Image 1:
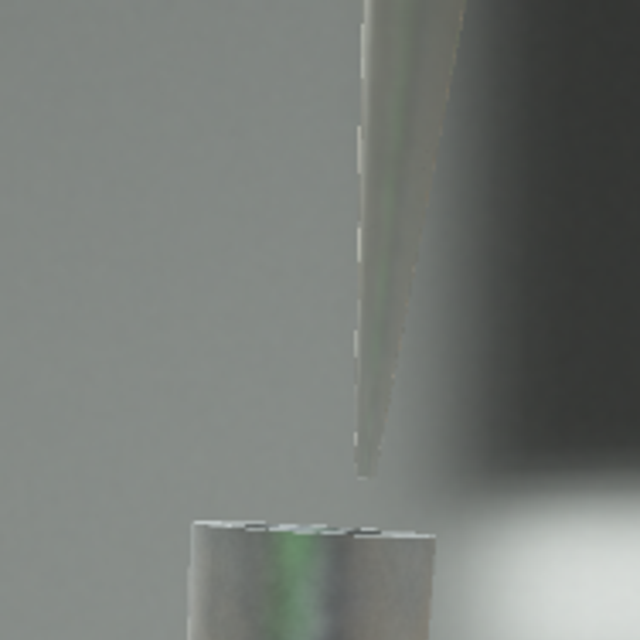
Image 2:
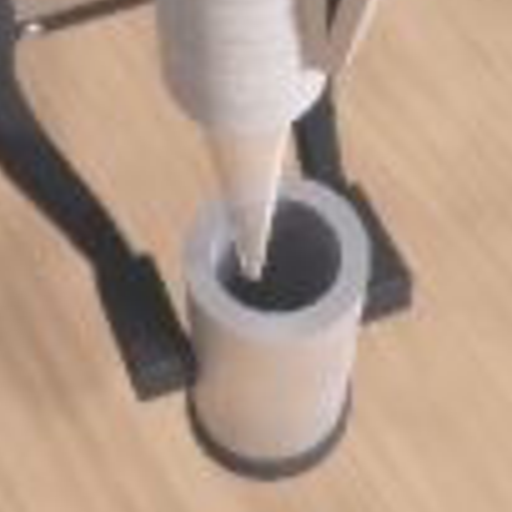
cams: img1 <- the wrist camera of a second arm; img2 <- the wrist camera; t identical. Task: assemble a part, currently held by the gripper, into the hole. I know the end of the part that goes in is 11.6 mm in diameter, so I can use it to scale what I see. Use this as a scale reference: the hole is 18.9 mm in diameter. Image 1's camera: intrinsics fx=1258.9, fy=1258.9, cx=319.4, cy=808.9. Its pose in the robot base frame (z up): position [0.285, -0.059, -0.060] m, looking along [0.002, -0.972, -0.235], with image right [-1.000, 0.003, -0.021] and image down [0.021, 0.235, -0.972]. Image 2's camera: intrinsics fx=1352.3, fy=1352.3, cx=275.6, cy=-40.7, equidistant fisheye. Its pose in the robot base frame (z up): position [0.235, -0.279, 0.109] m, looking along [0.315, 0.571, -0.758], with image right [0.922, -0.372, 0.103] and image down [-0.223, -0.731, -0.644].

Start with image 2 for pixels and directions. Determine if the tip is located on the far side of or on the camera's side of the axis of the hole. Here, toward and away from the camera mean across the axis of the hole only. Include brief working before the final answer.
Image 2: tip at (252, 271), hole at (276, 254)
Image 1: tip at (364, 477), hole at (313, 529)
Let g be the gap along the axis, d the offset away from image 2's camera, and s the offset to the right in image 2
s ≈ -3.3 mm
In image 2 it looks -2.5 mm out along the axis: 0.45 g + 0.89 d + 0.02 s = -2.5
In image 1 it looks 6.0 mm out along the axis: 1.0 g - 0.03 d + 0.01 s = 6.0
Solving: g = 5.9 mm, d = -5.7 mm
So: camera's side

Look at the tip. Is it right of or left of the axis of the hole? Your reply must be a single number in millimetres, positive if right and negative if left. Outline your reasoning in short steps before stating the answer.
Tip at (252, 271), hole at (276, 254)
Gap along the axis ≈ 5.8 mm
Pushed straight in, it lands at (251, 289)
Its miss has a component of 23.2 px left
Scale that way ≈ 7.04 px/mm
Offset = 23.2 / 7.04 = 3.3 mm
So: -3.3

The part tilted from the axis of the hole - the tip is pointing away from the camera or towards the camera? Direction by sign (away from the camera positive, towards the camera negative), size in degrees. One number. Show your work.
Tip at (252, 271)
50 mm back along its center line: (244, 82)
If it were straight, that would be at (257, 65)
The difference has a component of 17.8 px towards the camera
At about 7.78 px/mm, that's 17.8 / 7.78 = 2.3 mm
Its back end leans asin(2.3 / 50) = 3° that way, so its tip points away from the camera
So: 3
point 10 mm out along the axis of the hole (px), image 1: (319, 434)
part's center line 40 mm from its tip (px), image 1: (404, 87)
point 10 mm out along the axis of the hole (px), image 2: (278, 222)
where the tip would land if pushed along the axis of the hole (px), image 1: (360, 531)

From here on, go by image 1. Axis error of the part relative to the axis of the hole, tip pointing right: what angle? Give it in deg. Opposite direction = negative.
-2

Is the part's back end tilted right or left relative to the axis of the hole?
right
